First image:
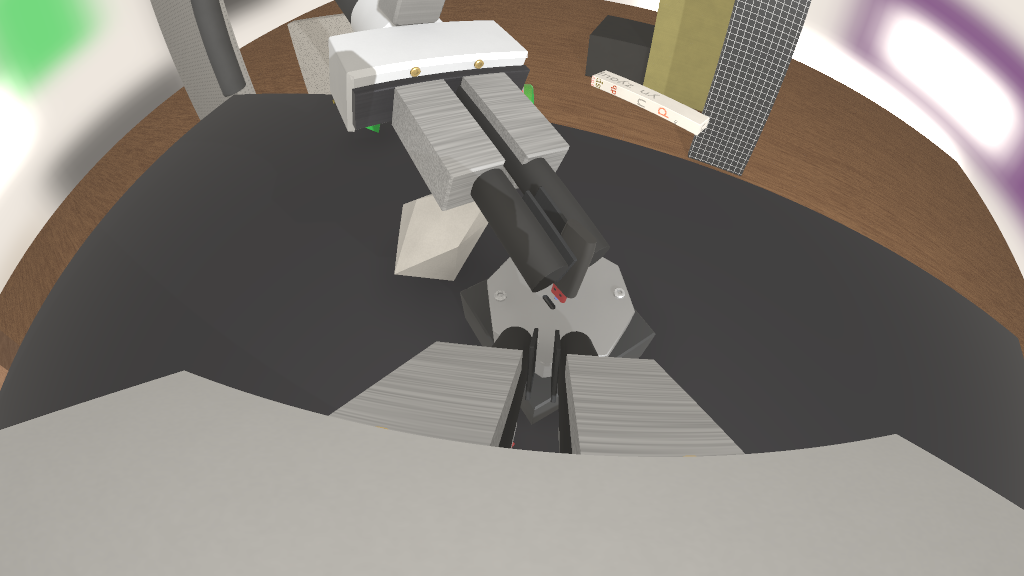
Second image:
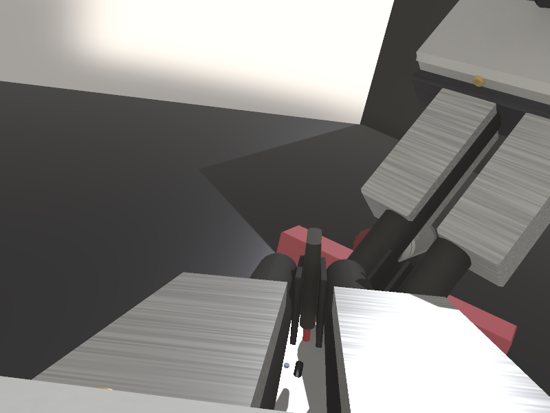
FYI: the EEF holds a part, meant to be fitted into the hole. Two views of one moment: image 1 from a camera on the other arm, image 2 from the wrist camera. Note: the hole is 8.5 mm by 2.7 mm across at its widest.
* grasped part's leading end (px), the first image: [558, 296]
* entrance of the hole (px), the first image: [549, 302]
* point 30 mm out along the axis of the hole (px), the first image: [555, 259]
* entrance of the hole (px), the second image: [298, 369]
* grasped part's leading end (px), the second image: [306, 334]
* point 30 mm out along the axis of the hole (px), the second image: [319, 294]
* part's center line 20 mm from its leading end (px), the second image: [310, 282]
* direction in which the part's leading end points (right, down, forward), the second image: [-0.04, 0.94, 0.34]
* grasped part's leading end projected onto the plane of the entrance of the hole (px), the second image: [299, 359]
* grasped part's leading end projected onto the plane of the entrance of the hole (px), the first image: [555, 309]
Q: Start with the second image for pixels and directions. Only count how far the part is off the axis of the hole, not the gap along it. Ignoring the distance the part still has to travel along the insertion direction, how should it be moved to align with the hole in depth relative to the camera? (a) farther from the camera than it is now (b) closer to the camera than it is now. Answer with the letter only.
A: b
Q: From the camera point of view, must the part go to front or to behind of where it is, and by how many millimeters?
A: To front, 5 mm
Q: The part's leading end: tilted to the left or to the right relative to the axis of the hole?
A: right
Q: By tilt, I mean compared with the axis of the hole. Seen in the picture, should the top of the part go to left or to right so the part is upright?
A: right
